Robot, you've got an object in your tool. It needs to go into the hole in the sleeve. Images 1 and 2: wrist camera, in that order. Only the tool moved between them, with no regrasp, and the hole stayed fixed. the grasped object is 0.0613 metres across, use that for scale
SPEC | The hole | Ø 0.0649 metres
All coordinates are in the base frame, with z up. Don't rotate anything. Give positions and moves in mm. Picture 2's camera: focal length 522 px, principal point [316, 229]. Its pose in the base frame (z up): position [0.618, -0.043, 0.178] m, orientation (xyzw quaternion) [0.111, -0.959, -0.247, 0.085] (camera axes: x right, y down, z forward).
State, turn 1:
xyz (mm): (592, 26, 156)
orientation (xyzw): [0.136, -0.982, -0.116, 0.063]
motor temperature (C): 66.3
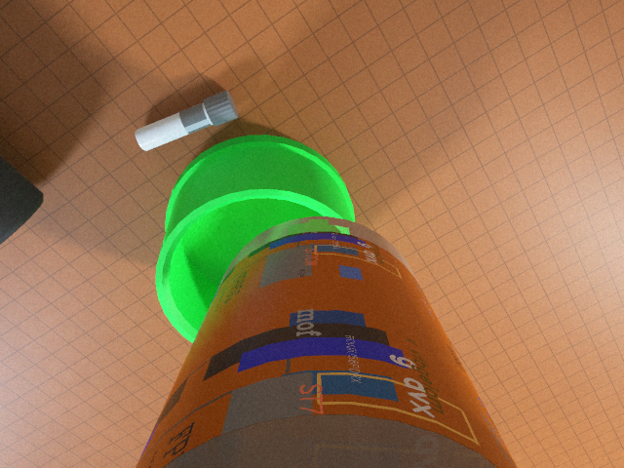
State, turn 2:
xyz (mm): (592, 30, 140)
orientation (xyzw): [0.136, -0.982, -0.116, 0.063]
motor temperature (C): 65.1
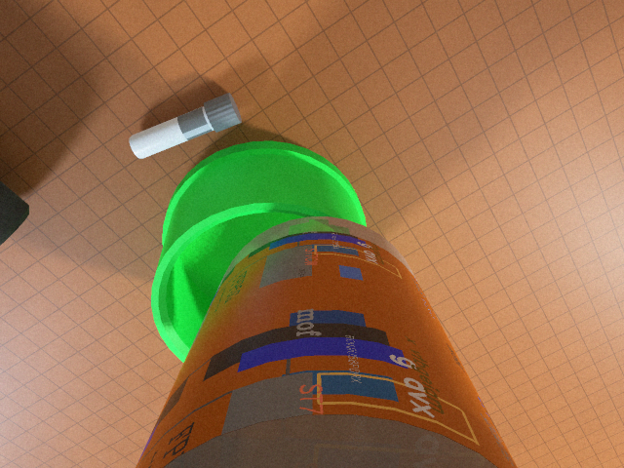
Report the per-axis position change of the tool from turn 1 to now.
(0, 4, -16)

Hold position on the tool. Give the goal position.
(592, 30, 140)
